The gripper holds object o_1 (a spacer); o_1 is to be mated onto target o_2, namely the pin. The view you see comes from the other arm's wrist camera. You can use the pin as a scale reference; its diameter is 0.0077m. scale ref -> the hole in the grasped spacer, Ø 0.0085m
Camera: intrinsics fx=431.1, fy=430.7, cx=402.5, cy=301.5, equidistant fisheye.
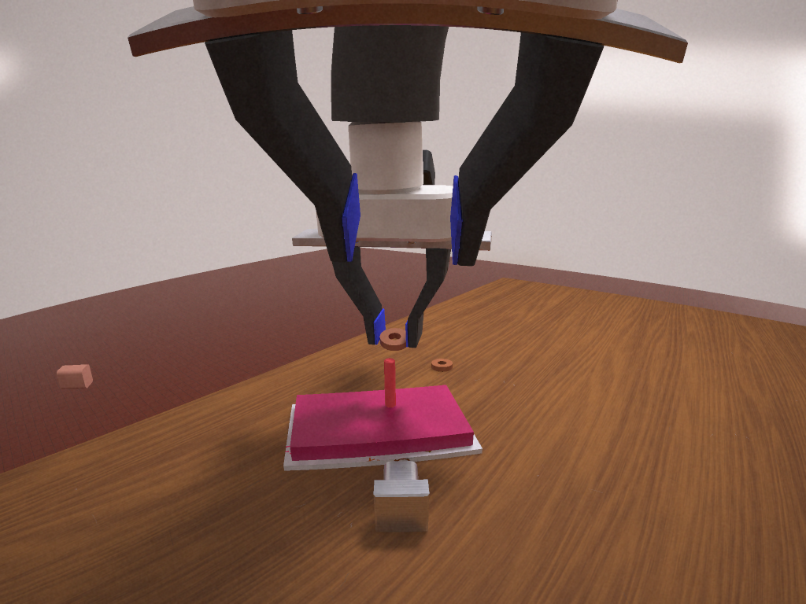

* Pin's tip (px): (389, 359)
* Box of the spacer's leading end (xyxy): [380, 333, 409, 351]
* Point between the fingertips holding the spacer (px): (395, 338)
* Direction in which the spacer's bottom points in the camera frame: [0.00, 0.86, 0.51]
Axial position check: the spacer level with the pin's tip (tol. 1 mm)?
No
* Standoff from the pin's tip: 11.5 mm
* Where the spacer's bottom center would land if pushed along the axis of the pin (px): (394, 357)
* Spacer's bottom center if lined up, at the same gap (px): (389, 344)
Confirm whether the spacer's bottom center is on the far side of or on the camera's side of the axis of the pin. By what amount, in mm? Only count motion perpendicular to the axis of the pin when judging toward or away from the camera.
Far side, 3.2 mm
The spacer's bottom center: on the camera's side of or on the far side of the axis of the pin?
Far side
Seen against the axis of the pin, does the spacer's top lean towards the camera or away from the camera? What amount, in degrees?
Towards, 16°
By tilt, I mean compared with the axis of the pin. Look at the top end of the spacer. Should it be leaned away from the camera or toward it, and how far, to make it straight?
Away from the camera, 16 degrees
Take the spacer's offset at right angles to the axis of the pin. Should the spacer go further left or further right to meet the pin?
left
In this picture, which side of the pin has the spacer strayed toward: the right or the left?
It has strayed toward the right.
